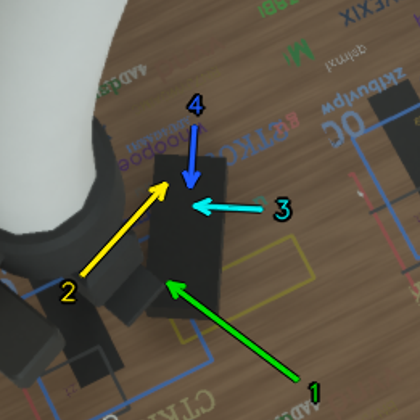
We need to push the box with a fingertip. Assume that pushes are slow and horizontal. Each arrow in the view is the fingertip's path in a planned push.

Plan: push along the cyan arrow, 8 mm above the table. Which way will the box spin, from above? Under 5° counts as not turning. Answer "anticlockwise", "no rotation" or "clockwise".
anticlockwise
